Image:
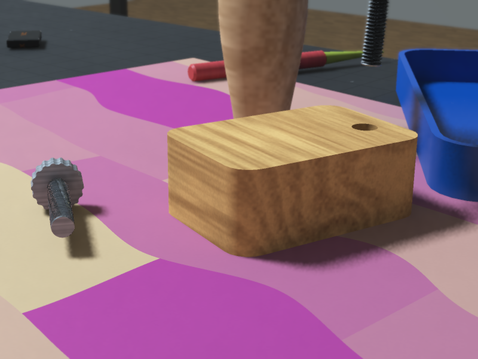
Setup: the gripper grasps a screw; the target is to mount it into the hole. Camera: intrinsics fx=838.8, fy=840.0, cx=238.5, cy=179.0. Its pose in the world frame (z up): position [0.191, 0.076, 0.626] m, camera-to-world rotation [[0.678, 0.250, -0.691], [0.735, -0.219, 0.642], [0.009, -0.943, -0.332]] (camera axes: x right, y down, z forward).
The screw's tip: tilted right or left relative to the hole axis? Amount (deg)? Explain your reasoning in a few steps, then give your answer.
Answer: Tip at [371, 64]
10 mm back along its center line: [375, 29]
If it were straight, that would be at [373, 29]
The difference has a component of 2.5 px right
At about 3.64 px/mm, that's 2.5 / 3.64 = 0.7 mm
Its back end leans asin(0.7 / 10) = 4° that way, so its tip points left
Answer: Left, 4°
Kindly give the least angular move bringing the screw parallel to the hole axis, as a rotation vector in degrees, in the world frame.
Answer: [5, -1, 0]
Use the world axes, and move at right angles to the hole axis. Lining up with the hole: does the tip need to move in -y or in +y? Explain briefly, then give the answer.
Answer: Move right ≈ -0.7 mm, along [0.79, 0.62, 0.00]
Move away from the camera ≈ -4.8 mm, along [-0.62, 0.79, 0.00]
y: -0.7 × 0.62 + -4.8 × 0.79 = -4.2 mm
Answer: -y
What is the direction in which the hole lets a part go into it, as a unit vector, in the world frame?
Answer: [0.00, 0.00, -1.00]
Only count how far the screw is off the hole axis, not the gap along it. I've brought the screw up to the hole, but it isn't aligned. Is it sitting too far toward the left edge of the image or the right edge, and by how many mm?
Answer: The right edge, 0.7 mm
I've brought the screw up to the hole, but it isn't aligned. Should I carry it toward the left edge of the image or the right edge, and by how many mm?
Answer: The left edge, 0.7 mm
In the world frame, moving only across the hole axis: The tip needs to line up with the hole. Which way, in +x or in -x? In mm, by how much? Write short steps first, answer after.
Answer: Move right ≈ -0.7 mm, along [0.79, 0.62, 0.00]
Move away from the camera ≈ -4.8 mm, along [-0.62, 0.79, 0.00]
x: -0.7 × 0.79 + -4.8 × -0.62 = 2.4 mm
Answer: +x, 2.4 mm
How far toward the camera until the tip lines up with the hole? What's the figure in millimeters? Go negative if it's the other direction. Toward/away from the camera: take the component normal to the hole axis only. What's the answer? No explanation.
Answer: +4.8
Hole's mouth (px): [364, 127]
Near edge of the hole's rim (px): [364, 130]
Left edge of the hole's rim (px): [351, 126]
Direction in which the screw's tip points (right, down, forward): [-0.09, 0.95, 0.29]
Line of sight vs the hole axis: 74°
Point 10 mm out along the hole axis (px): [366, 92]
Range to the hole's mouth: 24.1 cm
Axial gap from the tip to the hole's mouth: 16.9 mm
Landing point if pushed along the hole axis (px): [367, 122]
